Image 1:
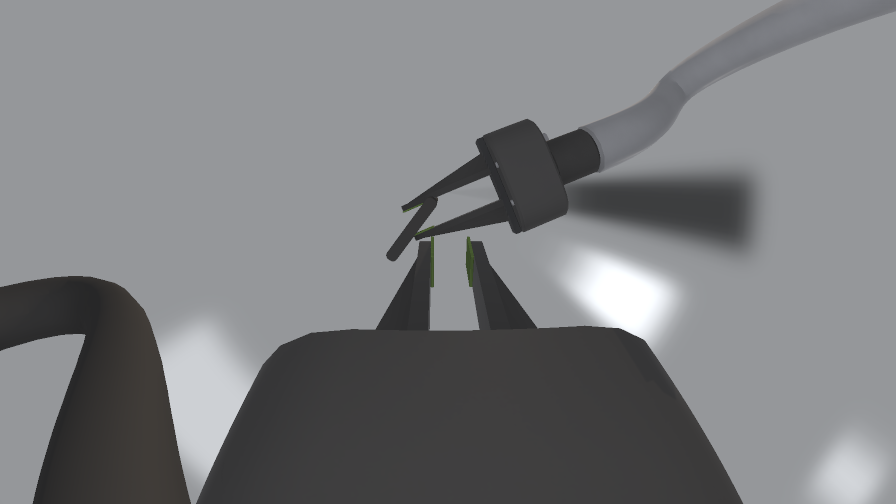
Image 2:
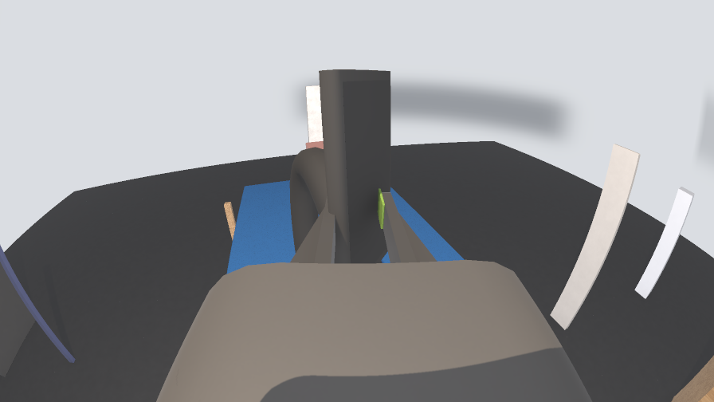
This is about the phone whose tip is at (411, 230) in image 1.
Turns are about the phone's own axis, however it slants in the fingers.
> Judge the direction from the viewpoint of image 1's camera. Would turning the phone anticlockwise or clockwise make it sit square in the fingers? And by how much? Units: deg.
Clockwise, 30°

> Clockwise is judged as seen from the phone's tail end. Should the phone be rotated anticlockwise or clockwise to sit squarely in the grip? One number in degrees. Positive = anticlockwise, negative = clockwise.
30

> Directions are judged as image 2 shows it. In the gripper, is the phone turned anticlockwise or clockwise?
Clockwise

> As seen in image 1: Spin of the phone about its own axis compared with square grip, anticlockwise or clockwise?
Anticlockwise
